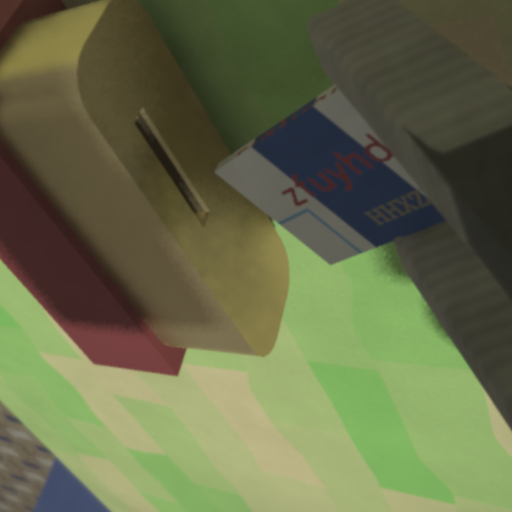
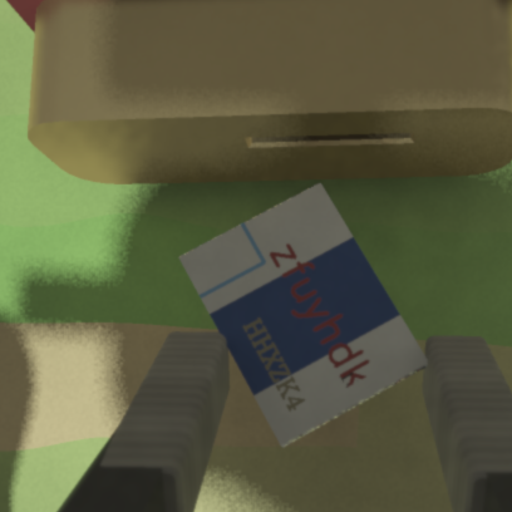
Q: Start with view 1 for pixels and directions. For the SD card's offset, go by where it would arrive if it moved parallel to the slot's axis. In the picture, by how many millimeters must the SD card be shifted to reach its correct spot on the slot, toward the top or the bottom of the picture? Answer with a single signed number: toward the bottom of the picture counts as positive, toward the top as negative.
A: -8 mm
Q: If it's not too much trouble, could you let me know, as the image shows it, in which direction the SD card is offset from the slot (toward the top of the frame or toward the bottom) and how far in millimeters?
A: Toward the bottom of the frame, 8 mm
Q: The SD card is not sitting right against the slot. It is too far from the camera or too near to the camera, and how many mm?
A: Too far from the camera, by 9 mm.
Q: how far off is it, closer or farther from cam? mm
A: farther, 9 mm
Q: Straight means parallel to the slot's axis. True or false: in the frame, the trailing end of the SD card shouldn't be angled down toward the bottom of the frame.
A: False
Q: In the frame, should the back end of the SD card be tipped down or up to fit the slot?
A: down
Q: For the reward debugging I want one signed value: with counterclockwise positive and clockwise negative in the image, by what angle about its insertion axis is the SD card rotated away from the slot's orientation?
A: -5°
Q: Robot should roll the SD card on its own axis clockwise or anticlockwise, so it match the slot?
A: anticlockwise
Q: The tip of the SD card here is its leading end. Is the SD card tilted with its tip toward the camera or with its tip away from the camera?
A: It's tilted 24° with its tip away from the camera.
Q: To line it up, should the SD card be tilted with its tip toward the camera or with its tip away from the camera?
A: Tilt it 24° with its tip toward the camera.
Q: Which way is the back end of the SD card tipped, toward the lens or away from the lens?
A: Toward the lens
